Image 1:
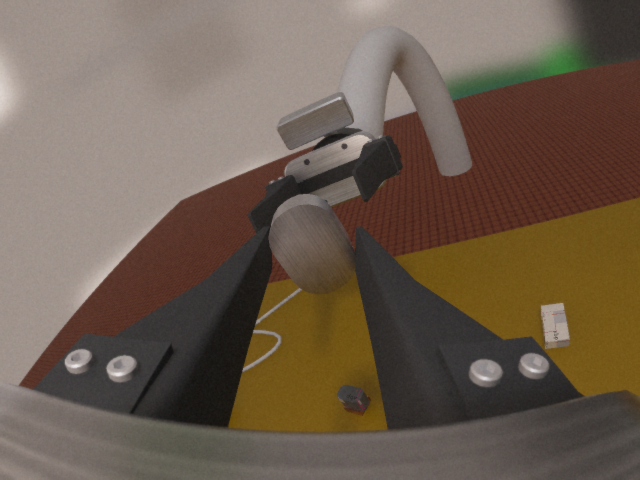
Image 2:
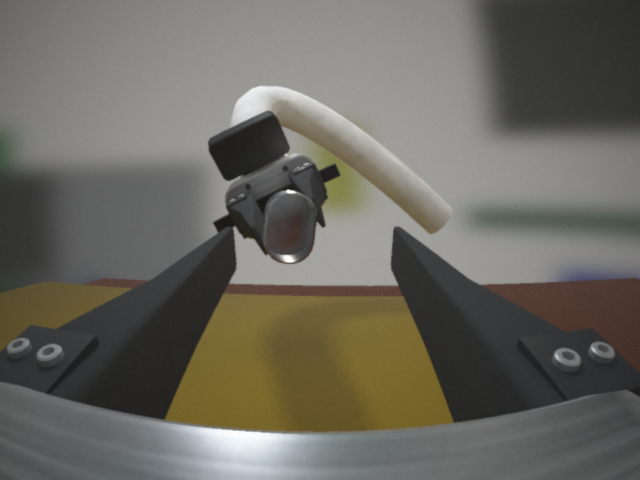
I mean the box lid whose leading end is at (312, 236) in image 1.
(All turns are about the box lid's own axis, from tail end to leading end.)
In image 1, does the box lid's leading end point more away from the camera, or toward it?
away

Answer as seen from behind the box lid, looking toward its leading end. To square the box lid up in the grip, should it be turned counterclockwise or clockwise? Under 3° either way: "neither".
clockwise
